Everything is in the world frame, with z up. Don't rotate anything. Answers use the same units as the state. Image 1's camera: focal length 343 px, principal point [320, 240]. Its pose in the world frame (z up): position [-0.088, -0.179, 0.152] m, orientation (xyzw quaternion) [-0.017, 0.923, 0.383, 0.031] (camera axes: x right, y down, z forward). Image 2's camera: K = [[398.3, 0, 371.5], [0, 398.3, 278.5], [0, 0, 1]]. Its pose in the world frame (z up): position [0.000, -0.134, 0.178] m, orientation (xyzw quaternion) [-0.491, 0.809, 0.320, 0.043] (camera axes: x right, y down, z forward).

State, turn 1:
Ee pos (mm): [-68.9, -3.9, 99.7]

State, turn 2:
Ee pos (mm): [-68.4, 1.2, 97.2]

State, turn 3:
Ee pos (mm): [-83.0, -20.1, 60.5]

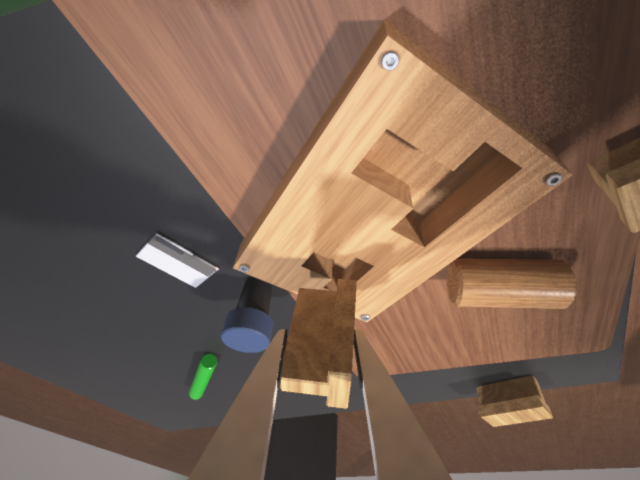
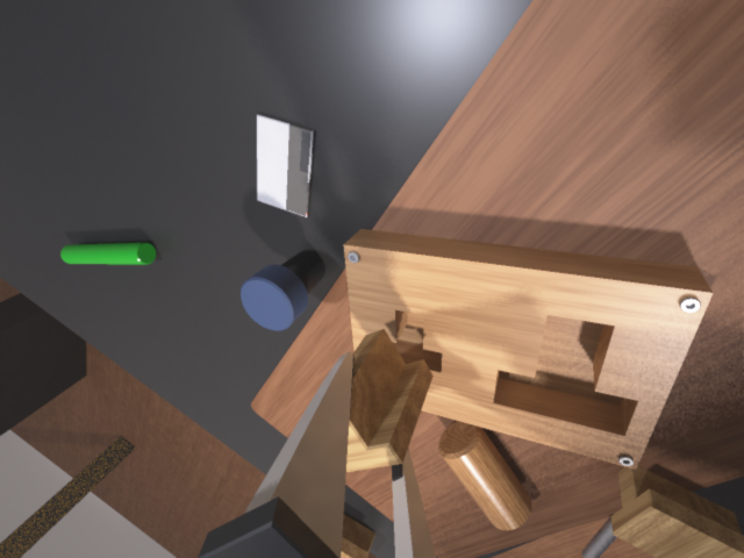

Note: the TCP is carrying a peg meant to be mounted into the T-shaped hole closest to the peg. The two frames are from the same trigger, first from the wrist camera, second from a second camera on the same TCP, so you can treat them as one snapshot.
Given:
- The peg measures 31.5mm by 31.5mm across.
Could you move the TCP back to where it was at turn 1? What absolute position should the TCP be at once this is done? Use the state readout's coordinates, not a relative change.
[-68.9, -3.9, 99.7]
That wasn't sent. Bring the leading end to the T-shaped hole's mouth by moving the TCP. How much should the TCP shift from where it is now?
[-2.3, -3.8, -15.8]
